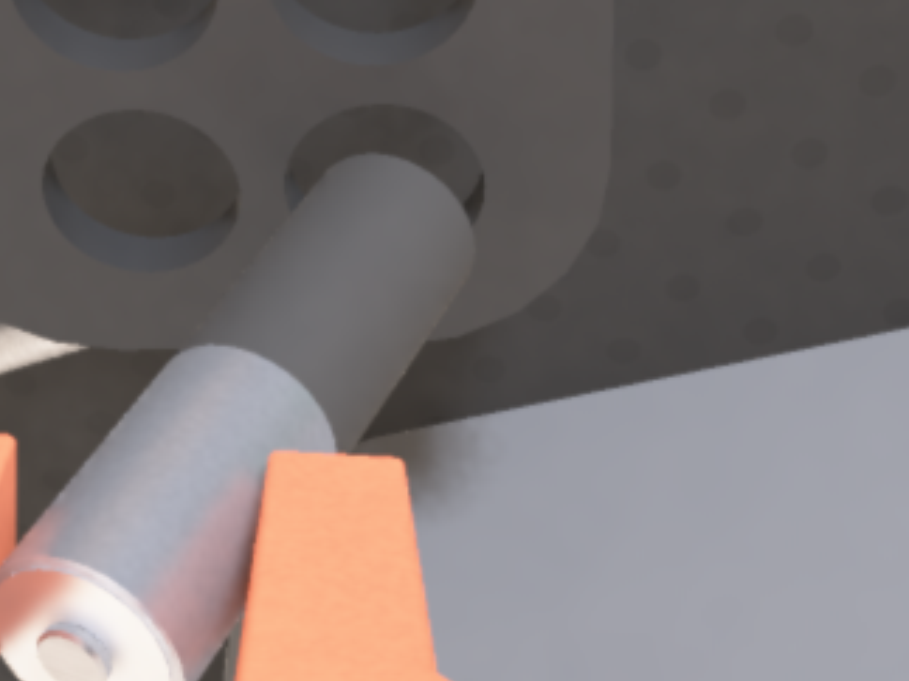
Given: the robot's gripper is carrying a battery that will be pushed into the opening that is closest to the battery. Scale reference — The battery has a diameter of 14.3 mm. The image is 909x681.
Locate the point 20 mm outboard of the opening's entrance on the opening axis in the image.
(376, 342)
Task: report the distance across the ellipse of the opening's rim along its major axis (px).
200
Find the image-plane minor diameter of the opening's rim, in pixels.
163
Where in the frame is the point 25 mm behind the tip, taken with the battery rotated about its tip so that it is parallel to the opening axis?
(385, 437)
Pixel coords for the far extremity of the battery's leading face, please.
(390, 298)
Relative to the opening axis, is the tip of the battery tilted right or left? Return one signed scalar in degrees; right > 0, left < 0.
21.7
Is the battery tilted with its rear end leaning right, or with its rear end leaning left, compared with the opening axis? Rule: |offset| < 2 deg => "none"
Left
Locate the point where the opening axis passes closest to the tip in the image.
(382, 230)
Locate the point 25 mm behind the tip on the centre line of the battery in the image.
(257, 412)
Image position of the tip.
(394, 228)
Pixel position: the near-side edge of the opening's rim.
(387, 104)
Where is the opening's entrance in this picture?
(384, 188)
